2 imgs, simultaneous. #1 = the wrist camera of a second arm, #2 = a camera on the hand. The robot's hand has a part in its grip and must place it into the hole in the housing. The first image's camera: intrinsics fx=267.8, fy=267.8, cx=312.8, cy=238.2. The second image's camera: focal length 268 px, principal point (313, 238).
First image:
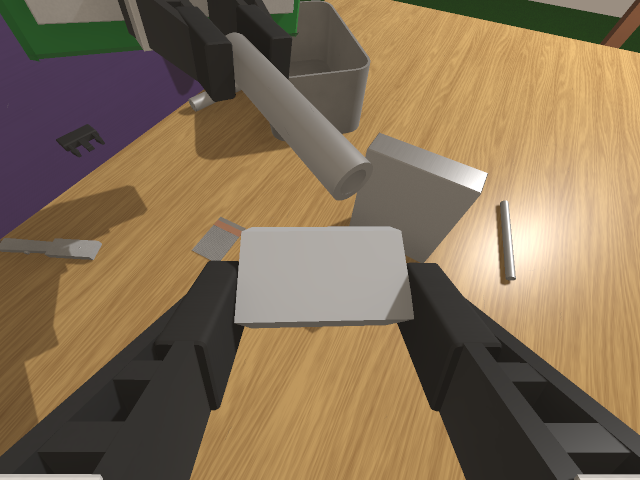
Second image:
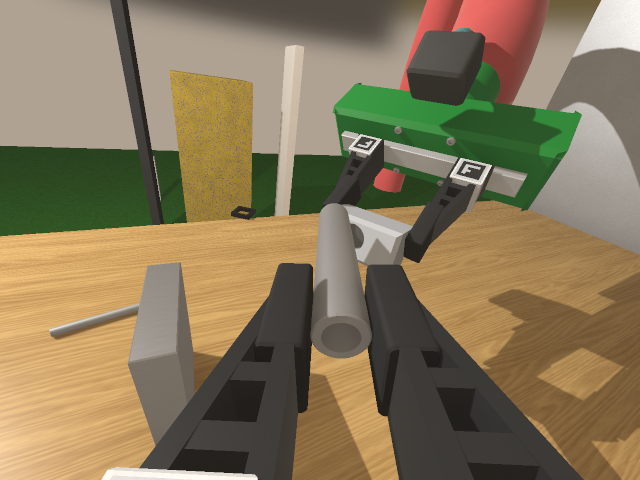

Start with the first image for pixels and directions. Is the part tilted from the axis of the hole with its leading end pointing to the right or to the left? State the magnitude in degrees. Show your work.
Leading end at (353, 182)
50 mm back along its center line: (270, 92)
If it were straight, that would be at (342, 66)
The difference has a component of 73.2 px to the left
At about 2.7 px/mm, that's 73.2 / 2.7 = 27.1 mm
Its back end leans asin(27.1 / 50) = 33° that way, so its leading end points to the right
Answer: Right, 33 deg
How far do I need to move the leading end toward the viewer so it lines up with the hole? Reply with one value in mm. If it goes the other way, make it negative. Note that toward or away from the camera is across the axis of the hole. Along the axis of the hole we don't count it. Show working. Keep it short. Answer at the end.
The first image: leading end at (353, 182), hole at (330, 238)
The second image: leading end at (333, 217), hole at (350, 237)
Let g be the gap along the axis, d the offset away from the first image's camera, and s the offset to the right in the first image
s ≈ 8.2 mm
In the first image it looks 16.4 mm out along the axis: 0.93 g - 0.36 d + 0.02 s = 16.4
In the second image it looks 3.7 mm out along the axis: 0.47 g + 0.7 d + 0.55 s = 3.7
Solving: g = 13.5 mm, d = -10.2 mm
Answer: -10.2
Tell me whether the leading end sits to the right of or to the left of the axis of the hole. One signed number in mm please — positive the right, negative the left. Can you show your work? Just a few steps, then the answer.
Leading end at (353, 182), hole at (330, 238)
Gap along the axis ≈ 13.5 mm
Pushed straight in, it lands at (357, 223)
Its miss has a component of 27.4 px to the right
Scale that way ≈ 3.33 px/mm
Offset = 27.4 / 3.33 = 8.2 mm
Answer: 8.2
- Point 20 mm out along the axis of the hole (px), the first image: (327, 184)
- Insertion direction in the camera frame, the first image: [0.02, 0.93, -0.36]
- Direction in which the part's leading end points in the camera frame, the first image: [0.56, 0.74, -0.37]
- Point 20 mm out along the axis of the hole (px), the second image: (332, 244)
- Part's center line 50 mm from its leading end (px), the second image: (337, 270)
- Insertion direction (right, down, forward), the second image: [0.55, -0.19, 0.82]
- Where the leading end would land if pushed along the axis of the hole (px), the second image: (345, 214)
